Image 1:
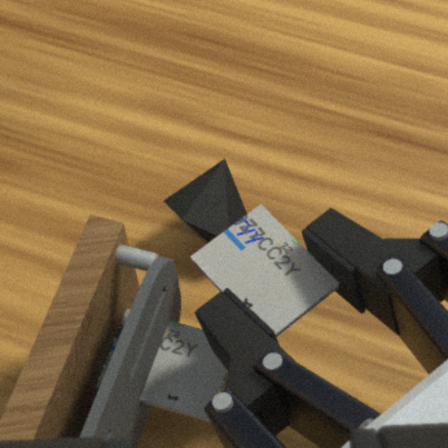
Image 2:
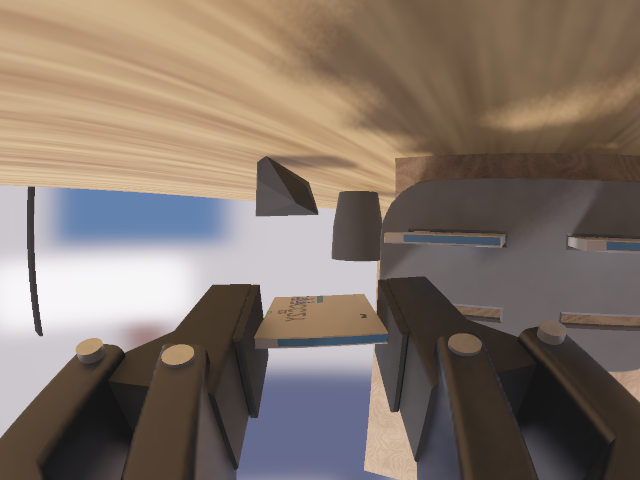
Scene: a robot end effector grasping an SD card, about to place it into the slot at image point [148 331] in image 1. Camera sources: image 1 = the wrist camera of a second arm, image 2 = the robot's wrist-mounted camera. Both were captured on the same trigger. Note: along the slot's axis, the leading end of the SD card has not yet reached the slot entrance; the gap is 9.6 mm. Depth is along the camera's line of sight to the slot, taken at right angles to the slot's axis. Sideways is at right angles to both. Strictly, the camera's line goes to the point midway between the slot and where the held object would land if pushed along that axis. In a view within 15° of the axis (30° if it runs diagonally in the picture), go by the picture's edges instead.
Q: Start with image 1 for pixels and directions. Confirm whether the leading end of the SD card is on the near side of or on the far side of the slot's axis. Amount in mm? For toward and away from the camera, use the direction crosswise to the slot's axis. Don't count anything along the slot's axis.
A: Far side, 15.5 mm
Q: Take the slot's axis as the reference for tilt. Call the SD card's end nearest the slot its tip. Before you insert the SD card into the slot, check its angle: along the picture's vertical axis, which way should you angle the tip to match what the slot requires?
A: Down
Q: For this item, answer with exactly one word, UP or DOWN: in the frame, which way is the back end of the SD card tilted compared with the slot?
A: DOWN
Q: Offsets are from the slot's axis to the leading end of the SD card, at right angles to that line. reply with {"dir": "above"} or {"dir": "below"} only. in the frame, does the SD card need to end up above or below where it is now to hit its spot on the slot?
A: {"dir": "below"}
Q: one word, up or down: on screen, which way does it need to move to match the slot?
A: down
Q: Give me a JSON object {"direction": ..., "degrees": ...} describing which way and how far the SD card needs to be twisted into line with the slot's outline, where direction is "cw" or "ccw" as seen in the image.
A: {"direction": "cw", "degrees": 3}
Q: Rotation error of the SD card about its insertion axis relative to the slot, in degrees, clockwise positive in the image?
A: -3
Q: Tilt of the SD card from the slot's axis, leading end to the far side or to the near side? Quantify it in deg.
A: Far side, 17°
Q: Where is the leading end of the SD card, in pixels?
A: (226, 231)
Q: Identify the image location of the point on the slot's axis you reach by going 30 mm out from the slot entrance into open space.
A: (262, 362)
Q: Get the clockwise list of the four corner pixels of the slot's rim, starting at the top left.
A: (164, 287), (165, 292), (132, 376), (131, 372)
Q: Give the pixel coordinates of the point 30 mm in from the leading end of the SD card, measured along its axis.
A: (299, 308)
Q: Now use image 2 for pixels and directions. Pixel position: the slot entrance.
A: (452, 310)
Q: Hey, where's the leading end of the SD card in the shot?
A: (319, 299)
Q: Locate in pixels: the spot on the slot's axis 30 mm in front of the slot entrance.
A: (420, 349)
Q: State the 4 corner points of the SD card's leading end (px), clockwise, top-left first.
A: (274, 297), (363, 293), (363, 301), (275, 304)
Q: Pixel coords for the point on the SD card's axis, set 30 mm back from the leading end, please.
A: (321, 338)
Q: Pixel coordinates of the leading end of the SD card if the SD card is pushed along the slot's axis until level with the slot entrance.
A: (337, 293)
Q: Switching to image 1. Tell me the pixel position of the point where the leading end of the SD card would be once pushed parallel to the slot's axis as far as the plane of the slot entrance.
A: (191, 222)
